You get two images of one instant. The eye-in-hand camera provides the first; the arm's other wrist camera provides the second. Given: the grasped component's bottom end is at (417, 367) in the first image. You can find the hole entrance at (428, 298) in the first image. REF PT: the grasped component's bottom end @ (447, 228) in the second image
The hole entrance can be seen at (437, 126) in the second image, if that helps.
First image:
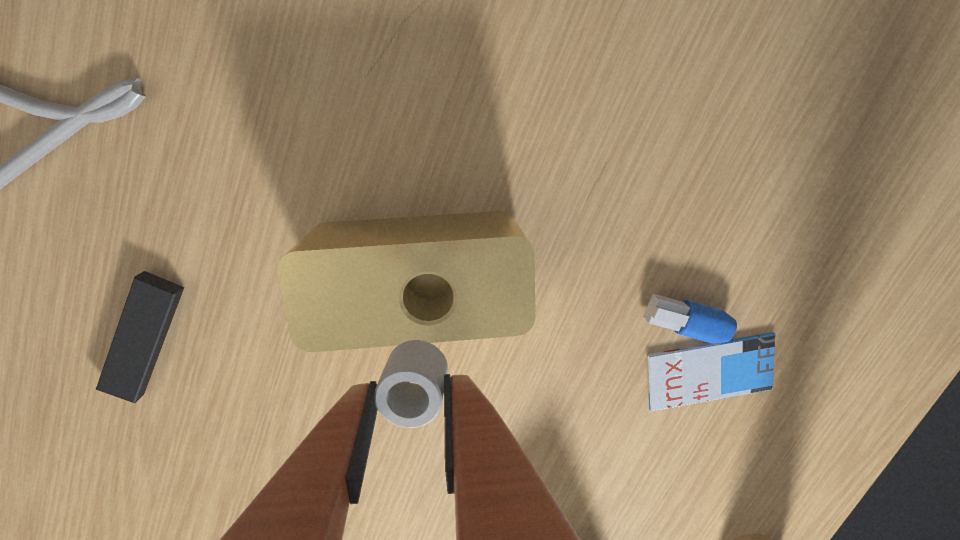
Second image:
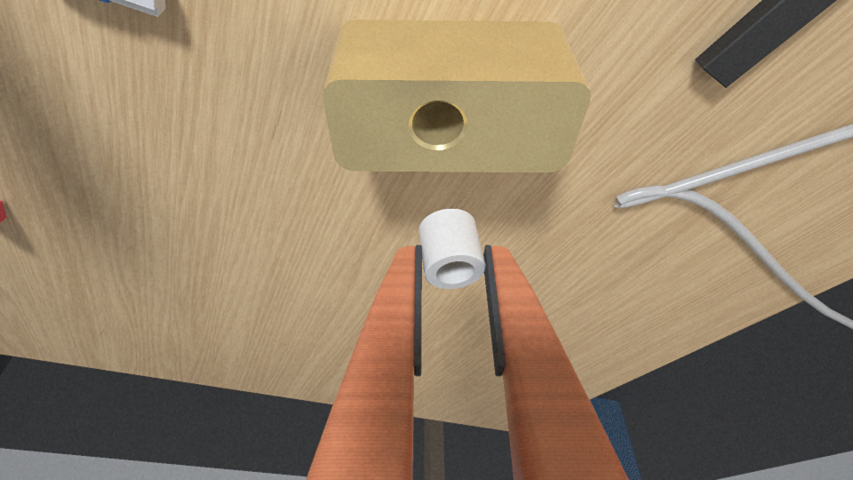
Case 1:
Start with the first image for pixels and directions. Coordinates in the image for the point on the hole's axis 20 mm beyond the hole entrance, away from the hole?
(426, 324)
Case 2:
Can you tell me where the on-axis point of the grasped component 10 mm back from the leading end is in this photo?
(411, 389)
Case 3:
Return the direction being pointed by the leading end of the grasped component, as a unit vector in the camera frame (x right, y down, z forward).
[0.03, -0.31, 0.95]
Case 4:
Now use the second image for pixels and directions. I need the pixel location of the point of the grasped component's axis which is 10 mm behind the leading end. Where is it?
(452, 258)
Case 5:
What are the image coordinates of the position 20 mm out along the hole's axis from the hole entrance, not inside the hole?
(439, 166)
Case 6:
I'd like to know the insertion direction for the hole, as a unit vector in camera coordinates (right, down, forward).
[0.00, -0.77, 0.64]
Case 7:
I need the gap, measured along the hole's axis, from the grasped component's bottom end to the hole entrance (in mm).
45 mm
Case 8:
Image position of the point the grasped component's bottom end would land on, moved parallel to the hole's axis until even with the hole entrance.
(442, 126)
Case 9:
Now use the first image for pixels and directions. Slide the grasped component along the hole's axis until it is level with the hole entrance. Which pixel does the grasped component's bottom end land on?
(423, 299)
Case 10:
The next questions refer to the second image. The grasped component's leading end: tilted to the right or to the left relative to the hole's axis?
left
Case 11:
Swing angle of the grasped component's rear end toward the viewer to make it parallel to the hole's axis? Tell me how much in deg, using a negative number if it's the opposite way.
+0.9
